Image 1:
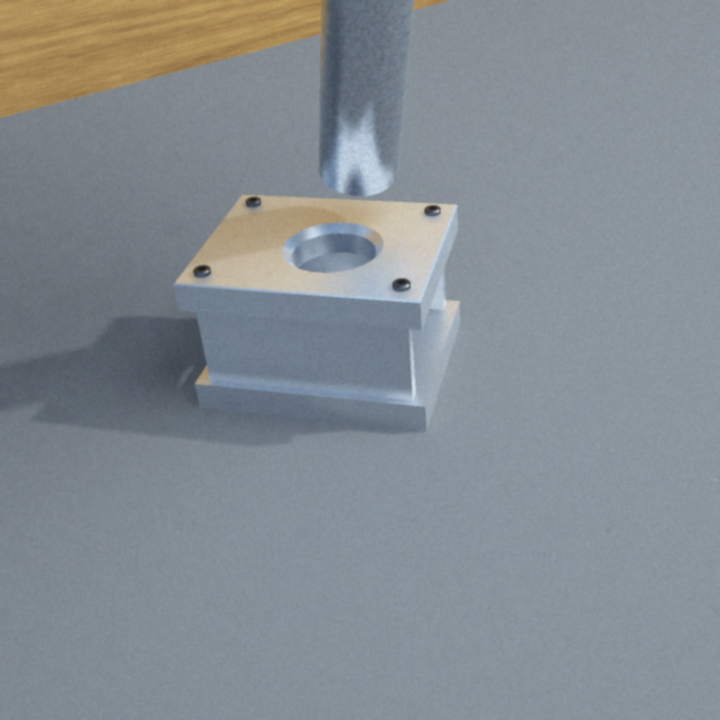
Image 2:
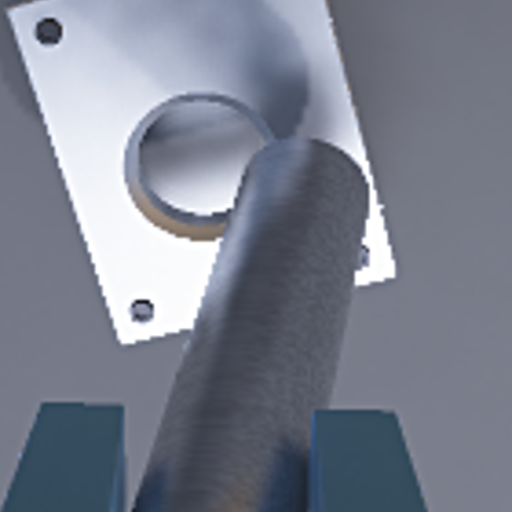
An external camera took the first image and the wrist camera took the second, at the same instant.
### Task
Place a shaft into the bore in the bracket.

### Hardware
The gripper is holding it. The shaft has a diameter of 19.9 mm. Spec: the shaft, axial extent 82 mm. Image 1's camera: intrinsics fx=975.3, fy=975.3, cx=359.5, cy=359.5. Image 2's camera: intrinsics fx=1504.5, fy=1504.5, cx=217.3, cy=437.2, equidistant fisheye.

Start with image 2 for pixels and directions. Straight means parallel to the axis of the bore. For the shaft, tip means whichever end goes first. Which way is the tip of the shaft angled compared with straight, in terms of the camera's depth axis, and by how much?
Toward the camera, 14°

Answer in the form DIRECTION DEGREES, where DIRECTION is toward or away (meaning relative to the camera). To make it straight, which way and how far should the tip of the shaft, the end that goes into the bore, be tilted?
away 14

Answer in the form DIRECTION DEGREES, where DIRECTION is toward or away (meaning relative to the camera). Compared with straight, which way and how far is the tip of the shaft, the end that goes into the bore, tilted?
toward 14

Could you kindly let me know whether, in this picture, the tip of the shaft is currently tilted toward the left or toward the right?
The tip is tilted toward the right.

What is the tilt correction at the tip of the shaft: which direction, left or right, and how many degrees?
Left, 11°

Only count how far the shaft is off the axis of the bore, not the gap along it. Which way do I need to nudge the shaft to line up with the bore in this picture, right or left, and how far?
Left, 15.9 mm

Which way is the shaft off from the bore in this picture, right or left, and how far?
Right, 15.9 mm

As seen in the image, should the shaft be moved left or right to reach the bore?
Left
